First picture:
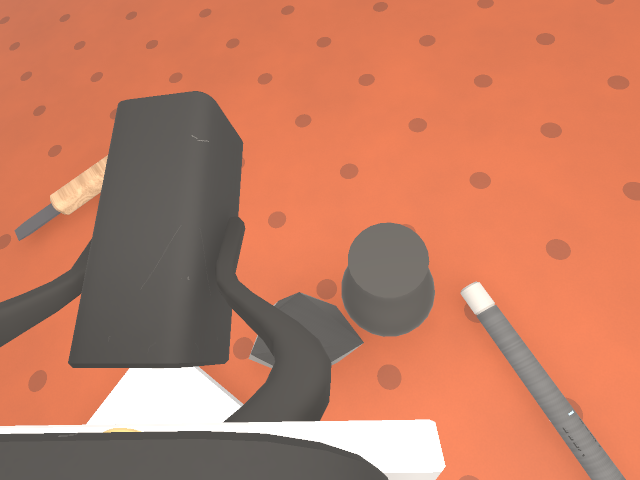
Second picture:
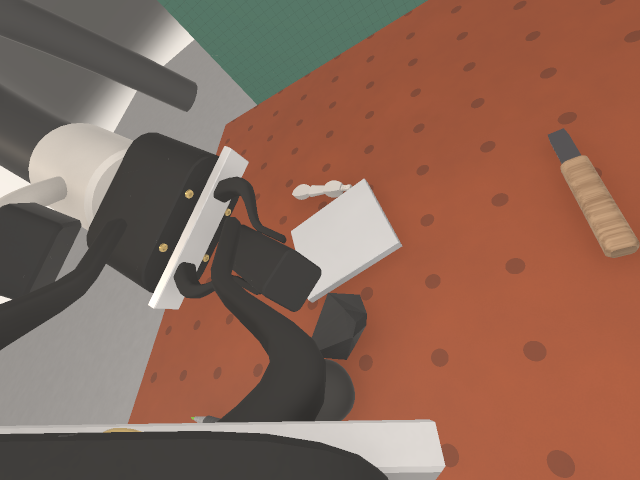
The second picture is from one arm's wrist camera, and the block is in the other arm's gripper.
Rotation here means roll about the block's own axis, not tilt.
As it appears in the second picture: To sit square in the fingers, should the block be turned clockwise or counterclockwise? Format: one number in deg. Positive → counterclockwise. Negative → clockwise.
9
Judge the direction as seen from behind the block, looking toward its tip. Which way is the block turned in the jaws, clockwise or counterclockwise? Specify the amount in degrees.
Counterclockwise, 9°
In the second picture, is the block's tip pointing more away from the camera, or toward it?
Toward
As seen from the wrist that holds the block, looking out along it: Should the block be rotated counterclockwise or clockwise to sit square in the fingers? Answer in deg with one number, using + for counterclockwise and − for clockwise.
-9
